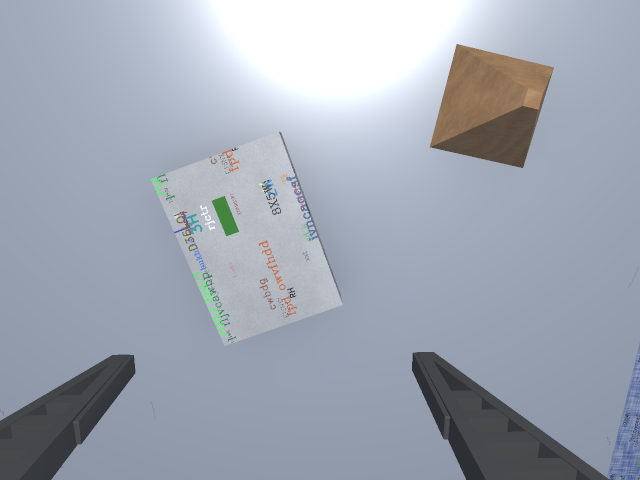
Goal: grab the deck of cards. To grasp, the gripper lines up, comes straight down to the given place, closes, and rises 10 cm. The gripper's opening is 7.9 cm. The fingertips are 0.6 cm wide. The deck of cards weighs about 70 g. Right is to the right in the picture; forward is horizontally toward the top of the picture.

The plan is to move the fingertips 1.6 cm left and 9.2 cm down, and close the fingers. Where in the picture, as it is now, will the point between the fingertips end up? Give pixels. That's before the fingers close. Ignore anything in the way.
[255, 270]

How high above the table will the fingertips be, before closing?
0.5 cm

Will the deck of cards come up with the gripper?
Yes
